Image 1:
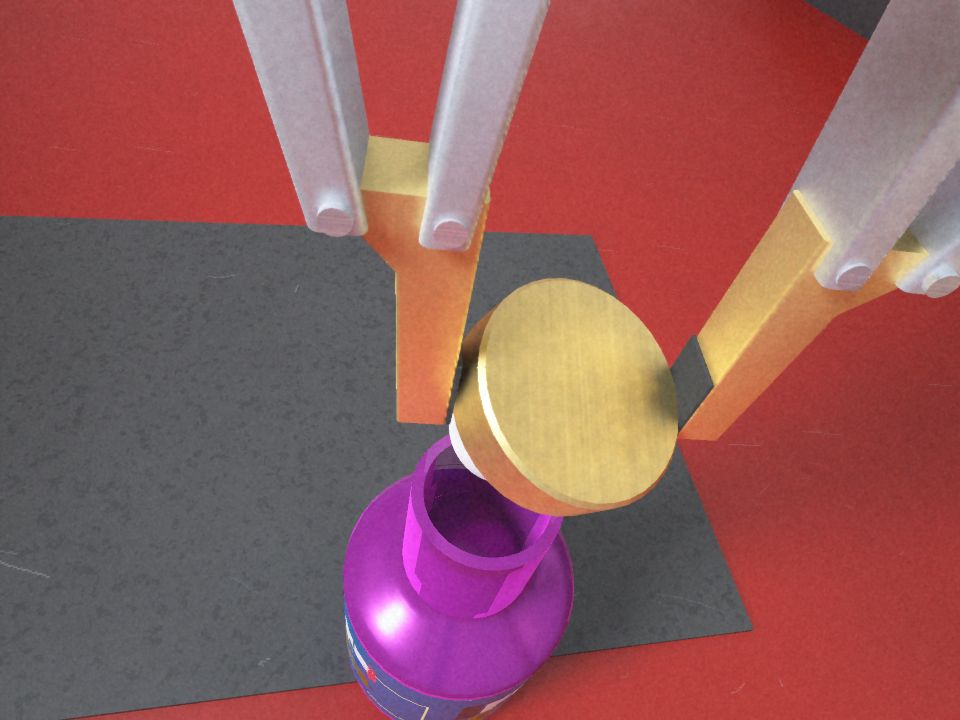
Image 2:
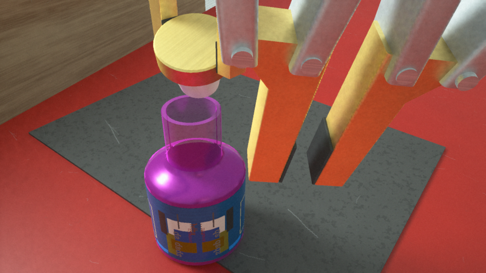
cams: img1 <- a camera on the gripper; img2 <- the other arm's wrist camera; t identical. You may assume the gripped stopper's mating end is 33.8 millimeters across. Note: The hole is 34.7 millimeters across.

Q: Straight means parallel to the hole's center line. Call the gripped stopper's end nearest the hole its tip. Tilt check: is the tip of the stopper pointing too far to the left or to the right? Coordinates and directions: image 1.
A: left
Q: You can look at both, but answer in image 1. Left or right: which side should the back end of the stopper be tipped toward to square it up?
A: Left
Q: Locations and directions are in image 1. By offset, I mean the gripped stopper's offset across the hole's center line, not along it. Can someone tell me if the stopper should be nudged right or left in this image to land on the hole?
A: It should be nudged right.
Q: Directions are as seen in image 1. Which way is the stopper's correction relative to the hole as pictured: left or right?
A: Right
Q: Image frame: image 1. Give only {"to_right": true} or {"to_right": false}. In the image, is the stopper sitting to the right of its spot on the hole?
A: {"to_right": false}
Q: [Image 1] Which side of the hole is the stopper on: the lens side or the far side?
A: the far side
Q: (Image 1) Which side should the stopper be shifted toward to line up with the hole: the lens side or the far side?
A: the lens side
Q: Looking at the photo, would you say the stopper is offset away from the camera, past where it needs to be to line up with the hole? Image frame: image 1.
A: Yes
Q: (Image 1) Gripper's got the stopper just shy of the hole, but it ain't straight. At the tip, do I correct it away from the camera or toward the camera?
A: Toward
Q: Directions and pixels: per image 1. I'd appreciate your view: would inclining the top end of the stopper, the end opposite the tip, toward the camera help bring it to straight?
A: No
